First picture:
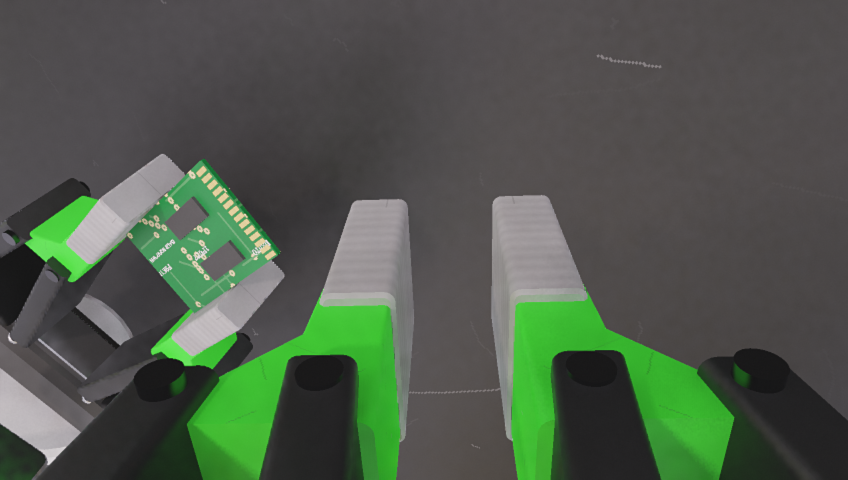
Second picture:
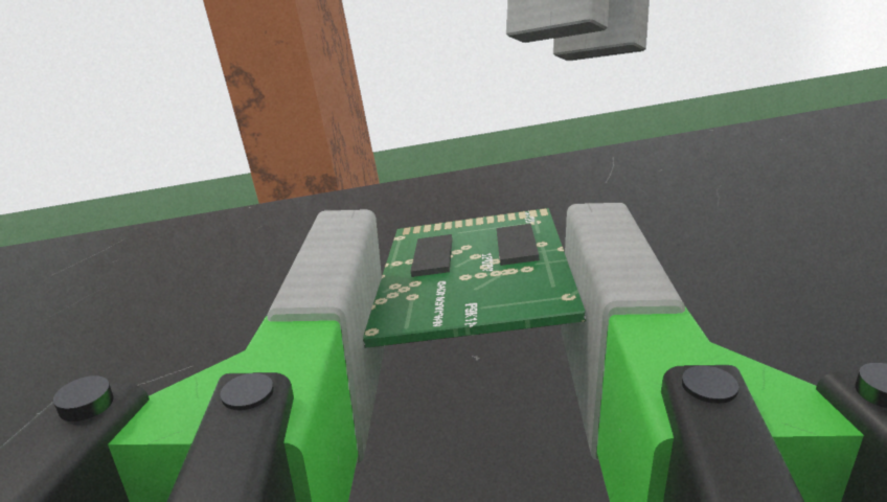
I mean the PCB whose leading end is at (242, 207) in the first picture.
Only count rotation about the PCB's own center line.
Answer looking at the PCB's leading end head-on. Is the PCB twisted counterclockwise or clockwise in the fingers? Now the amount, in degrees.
clockwise, 7 degrees
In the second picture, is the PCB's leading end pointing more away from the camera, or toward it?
away
